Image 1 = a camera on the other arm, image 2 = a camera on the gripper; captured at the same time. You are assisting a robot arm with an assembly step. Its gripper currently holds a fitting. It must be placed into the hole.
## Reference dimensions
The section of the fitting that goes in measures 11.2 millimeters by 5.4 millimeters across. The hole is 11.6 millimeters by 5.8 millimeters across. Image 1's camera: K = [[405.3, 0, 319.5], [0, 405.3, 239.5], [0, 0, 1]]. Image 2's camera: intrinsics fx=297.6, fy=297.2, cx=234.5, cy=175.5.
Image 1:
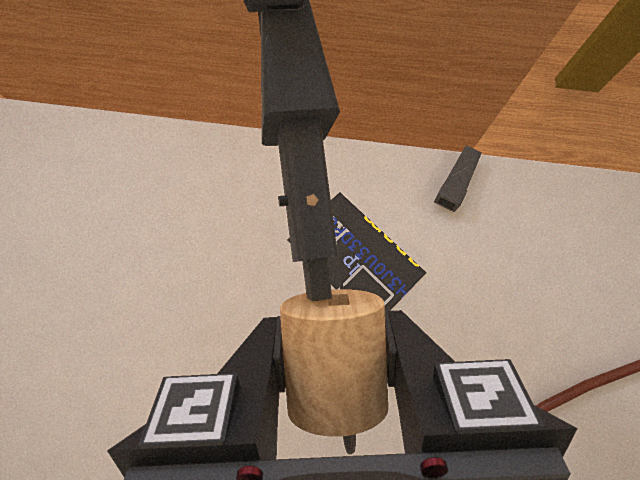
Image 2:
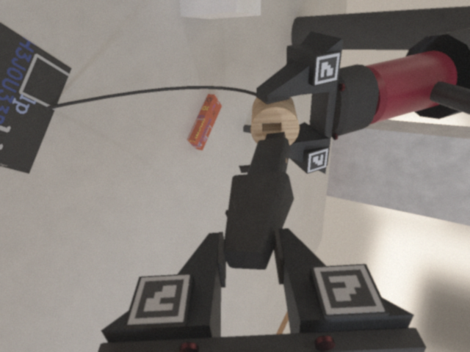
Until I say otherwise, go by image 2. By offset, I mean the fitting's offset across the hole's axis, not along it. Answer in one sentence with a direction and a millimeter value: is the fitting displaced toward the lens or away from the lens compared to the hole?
It is displaced 5.6 mm away from the lens.
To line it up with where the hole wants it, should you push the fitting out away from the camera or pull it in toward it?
Pull in
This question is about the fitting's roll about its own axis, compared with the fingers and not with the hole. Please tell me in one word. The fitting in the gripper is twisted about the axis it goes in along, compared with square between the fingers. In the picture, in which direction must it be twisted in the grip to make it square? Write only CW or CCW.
CW
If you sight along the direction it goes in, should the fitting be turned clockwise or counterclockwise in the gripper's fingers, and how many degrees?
Clockwise, 12 degrees
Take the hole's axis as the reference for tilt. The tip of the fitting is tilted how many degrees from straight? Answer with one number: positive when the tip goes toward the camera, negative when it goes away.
+3°
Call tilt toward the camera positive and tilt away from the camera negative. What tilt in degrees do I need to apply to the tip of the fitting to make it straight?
-3°
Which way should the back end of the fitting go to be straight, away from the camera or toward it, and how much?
Toward the camera, 3 degrees.
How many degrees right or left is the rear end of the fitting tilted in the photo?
10° left.
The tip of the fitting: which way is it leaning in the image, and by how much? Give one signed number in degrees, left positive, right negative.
-10°
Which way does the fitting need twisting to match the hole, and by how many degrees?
Clockwise, 11°
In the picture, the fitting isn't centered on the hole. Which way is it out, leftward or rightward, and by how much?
Rightward, 2.4 mm
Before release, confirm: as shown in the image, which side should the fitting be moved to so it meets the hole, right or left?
Left
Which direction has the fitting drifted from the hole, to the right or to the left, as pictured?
It has drifted to the right.
